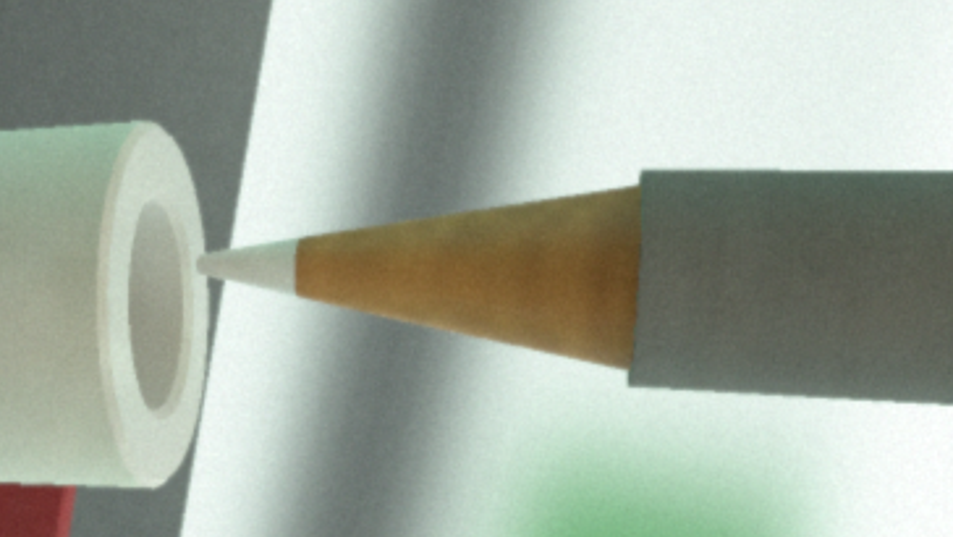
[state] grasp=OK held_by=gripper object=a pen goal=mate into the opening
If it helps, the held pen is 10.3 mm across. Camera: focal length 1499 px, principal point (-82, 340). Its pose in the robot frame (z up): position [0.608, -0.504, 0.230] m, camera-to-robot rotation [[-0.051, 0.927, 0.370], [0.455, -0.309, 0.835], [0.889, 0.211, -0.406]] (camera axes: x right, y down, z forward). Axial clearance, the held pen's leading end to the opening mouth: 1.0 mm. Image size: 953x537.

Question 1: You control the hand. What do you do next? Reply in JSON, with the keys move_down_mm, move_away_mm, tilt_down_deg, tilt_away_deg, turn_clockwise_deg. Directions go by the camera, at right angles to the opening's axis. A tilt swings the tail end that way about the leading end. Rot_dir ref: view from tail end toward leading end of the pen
{"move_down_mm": 2.1, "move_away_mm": -3.2, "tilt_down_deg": -3, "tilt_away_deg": -2, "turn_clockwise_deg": 0}

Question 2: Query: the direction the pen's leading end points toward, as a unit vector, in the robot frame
[0.14, -0.07, -0.99]

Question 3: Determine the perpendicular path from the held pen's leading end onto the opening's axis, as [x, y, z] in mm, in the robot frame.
[1.1, -3.6, 0.4]

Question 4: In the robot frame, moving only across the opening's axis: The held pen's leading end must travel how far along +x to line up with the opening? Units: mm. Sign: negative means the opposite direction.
1.1
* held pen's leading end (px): (198, 263)
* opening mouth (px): (163, 304)
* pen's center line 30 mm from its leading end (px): (859, 285)
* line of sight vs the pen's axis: 77 deg
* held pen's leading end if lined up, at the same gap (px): (182, 304)
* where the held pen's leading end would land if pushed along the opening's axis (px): (179, 264)
